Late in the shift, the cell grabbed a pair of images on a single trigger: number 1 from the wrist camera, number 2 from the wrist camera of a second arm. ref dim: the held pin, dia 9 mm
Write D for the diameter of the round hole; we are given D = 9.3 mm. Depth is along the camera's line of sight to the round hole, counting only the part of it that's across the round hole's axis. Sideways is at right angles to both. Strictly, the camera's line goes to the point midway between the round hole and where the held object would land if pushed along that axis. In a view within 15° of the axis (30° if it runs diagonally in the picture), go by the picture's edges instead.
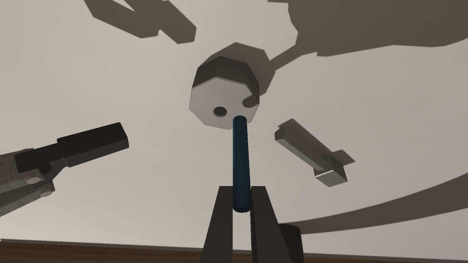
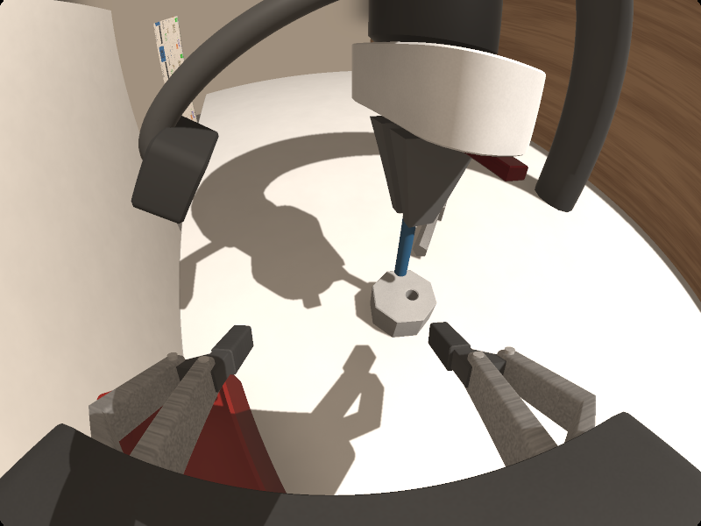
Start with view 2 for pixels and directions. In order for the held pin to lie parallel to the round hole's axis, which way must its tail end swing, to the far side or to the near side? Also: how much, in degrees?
3 degrees to the near side
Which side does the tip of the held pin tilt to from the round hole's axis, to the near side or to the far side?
Near side
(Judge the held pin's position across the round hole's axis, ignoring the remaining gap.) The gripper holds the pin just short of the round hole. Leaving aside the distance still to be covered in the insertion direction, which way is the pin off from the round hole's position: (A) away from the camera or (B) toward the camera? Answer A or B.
A
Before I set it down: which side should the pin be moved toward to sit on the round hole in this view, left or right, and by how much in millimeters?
Right, 12.4 millimeters
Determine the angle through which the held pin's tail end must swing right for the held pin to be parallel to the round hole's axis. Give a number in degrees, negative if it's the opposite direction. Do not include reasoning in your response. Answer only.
2
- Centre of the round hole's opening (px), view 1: (220, 112)
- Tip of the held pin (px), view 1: (239, 119)
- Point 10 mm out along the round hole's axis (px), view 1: (218, 122)
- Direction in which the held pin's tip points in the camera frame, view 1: [0.00, -0.77, 0.64]
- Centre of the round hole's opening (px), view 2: (411, 294)
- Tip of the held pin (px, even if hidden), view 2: (400, 272)
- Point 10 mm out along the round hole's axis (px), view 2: (414, 286)
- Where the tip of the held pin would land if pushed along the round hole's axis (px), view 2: (398, 281)
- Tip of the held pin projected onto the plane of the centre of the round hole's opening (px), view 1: (240, 108)
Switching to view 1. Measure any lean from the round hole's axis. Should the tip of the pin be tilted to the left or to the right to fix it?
The tip should be tilted to the right.
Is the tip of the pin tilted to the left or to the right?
The tip is tilted to the left.
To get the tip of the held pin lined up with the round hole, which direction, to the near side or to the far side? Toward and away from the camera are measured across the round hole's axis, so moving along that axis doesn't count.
Far side
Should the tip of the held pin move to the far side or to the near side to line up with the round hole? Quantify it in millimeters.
6.0 mm to the far side
